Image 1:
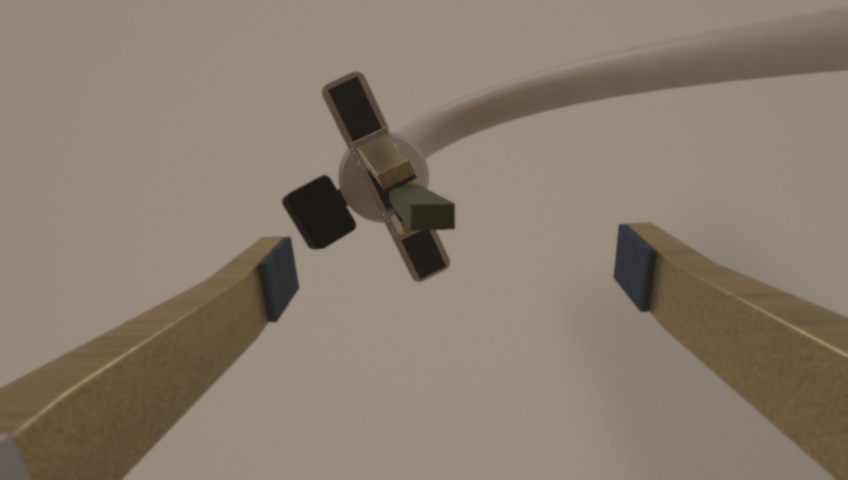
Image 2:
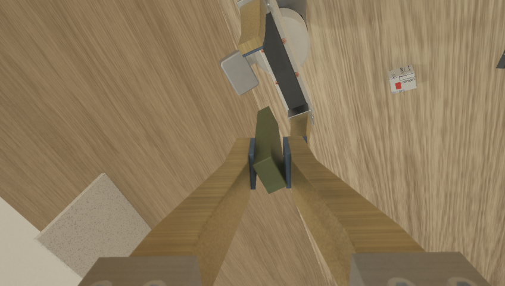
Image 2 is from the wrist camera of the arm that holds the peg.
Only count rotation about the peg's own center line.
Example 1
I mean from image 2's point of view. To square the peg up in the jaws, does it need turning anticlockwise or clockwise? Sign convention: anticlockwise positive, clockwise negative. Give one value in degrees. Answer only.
-24.9
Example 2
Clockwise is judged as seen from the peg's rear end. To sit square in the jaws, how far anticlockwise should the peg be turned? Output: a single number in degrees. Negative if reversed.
-24.9
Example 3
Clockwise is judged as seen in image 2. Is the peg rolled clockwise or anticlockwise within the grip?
anticlockwise
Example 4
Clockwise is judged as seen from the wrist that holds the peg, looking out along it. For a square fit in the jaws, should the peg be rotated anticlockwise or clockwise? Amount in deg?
clockwise, 24.9°
